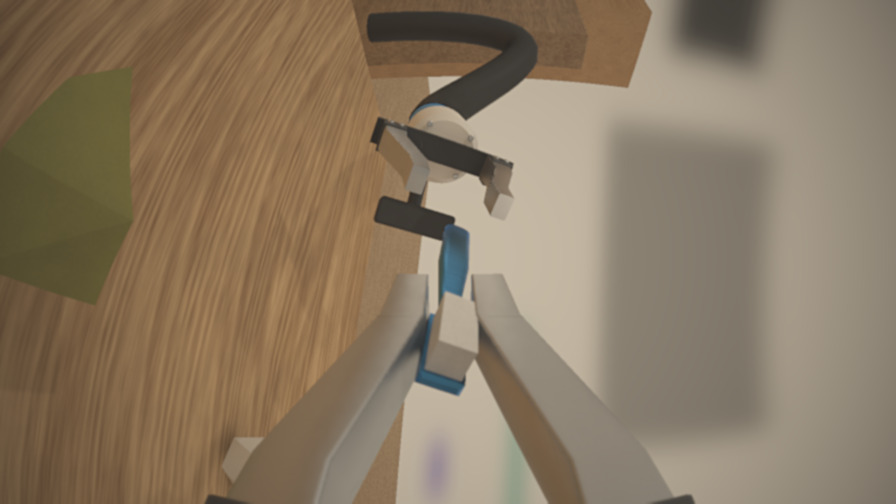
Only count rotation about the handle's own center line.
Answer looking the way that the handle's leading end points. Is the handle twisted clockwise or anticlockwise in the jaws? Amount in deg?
Clockwise, 22°
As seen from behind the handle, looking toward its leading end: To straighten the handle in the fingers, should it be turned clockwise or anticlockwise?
Anticlockwise
